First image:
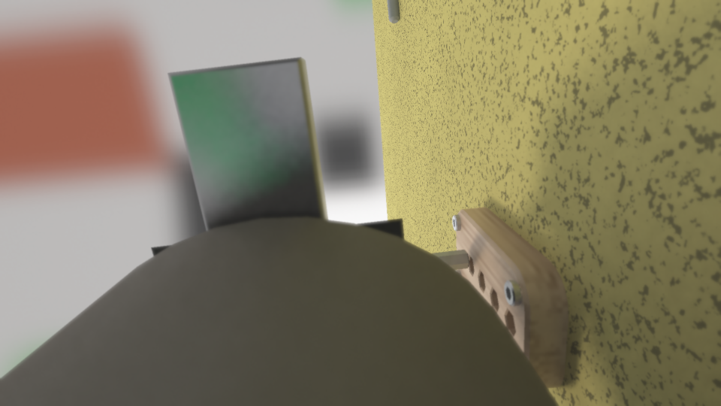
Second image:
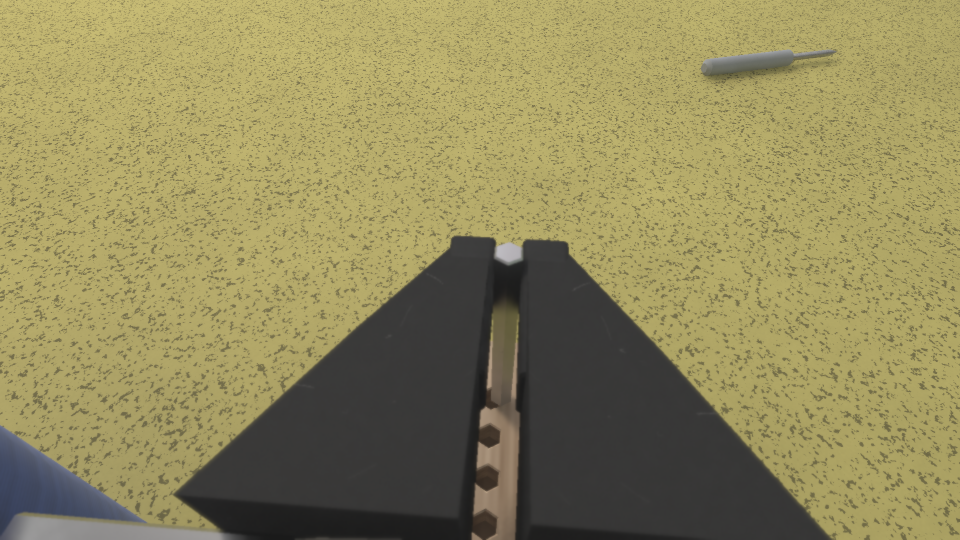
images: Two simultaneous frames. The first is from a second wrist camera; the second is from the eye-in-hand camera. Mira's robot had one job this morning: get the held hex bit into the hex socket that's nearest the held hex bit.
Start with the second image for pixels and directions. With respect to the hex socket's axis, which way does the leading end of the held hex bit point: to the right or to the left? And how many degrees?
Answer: Right, 1°

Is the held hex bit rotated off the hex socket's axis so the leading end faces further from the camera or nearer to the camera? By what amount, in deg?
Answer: Further, 1°

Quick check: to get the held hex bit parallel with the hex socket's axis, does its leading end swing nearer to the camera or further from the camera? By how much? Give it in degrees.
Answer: Nearer, 1°
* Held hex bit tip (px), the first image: (467, 258)
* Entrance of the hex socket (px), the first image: (471, 265)
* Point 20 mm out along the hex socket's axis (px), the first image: (408, 271)
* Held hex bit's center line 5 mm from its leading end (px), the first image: (451, 260)
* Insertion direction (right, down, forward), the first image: [1.00, -0.09, -0.02]
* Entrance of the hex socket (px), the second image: (491, 398)
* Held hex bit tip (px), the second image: (501, 396)
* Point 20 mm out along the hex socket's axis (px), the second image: (494, 356)
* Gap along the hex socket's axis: 1.2 mm
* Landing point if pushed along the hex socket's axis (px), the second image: (500, 398)
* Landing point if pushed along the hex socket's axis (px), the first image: (470, 258)

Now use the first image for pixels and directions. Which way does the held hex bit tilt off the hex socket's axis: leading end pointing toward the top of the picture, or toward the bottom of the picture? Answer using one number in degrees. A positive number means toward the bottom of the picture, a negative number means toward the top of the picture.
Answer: -1
